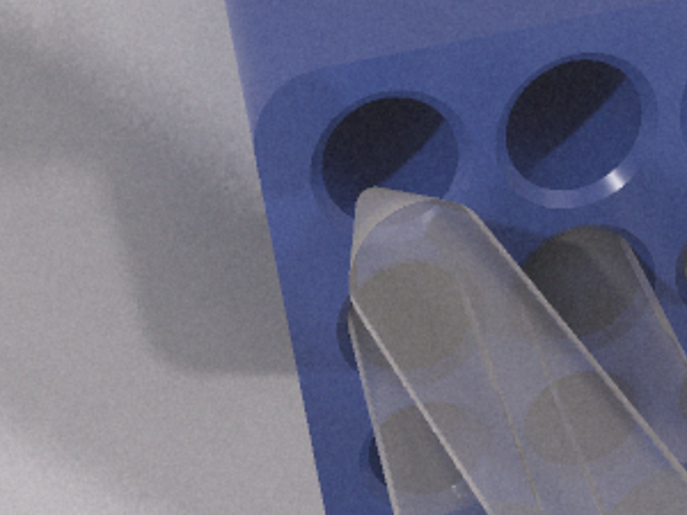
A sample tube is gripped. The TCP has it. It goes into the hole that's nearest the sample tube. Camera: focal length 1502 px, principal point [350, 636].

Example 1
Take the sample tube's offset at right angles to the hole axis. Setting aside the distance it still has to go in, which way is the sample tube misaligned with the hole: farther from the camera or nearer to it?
Nearer
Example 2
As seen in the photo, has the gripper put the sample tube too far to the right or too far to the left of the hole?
It has put it too far to the left.
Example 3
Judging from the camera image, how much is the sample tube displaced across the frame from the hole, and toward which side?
4.2 mm toward the left
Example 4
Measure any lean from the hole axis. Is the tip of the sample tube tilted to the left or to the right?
The tip is tilted to the left.
